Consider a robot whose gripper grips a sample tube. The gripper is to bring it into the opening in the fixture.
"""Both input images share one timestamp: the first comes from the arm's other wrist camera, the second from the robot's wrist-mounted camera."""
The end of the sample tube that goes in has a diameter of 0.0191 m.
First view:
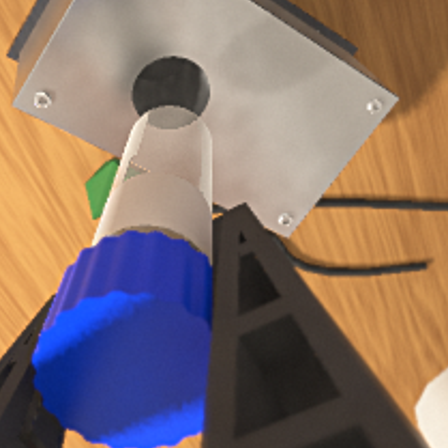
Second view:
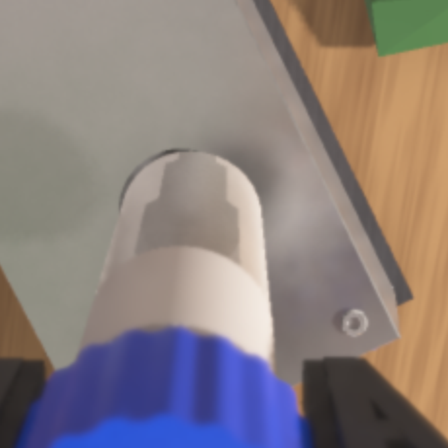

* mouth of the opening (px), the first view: (171, 93)

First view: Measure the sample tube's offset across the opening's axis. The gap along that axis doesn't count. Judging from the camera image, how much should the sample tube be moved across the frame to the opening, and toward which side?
4.2 mm toward the right

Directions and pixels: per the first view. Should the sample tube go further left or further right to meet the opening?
right

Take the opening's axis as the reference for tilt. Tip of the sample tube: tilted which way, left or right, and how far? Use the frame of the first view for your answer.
9.6° to the right
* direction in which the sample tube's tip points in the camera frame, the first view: [0.01, -0.36, 0.93]
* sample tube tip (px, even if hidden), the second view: (191, 216)

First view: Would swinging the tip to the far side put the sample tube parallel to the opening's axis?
no

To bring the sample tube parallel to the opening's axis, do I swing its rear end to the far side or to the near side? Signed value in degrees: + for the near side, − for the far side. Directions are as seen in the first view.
-10.0
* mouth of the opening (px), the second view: (181, 213)
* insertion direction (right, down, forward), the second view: [0.08, -0.15, 0.99]
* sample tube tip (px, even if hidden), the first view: (170, 144)
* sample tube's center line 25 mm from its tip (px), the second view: (185, 286)
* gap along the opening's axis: 19.3 mm
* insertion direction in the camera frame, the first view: [-0.20, -0.46, 0.86]
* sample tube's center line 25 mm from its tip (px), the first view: (163, 191)
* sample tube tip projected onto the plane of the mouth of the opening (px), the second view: (211, 201)

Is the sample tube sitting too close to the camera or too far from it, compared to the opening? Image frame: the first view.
Too far

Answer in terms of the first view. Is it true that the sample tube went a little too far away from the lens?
Yes
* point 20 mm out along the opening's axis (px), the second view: (157, 230)
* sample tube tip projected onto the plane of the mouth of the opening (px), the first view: (159, 109)
